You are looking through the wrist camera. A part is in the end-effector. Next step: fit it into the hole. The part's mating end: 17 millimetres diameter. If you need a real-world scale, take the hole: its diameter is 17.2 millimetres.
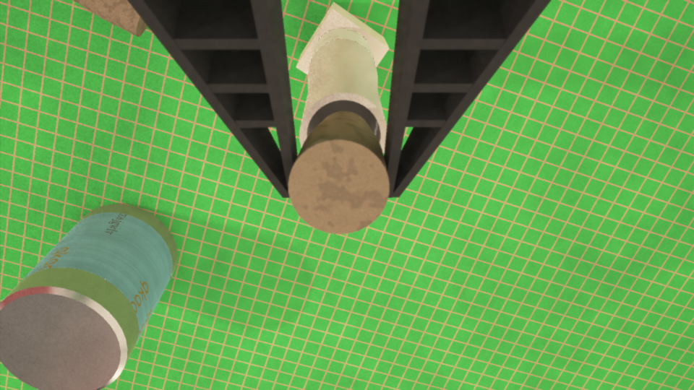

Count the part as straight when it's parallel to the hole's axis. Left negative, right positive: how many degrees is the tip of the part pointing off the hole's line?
2°
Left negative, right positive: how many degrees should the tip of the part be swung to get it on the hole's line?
-2°
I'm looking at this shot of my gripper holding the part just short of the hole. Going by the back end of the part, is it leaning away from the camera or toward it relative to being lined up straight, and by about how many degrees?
Toward the camera, 2°
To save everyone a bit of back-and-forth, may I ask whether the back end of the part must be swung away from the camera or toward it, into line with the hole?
Away
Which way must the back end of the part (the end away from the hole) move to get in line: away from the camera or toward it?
Away from the camera
